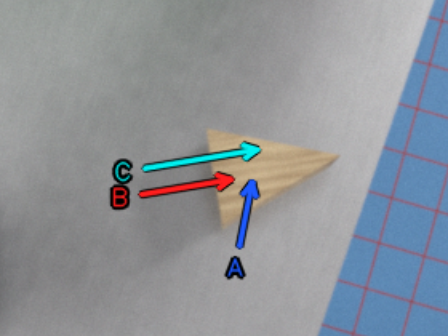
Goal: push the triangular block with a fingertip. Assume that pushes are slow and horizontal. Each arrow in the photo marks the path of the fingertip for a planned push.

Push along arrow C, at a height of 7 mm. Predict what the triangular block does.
It slides, and turns clockwise by about 50° (seen from above).
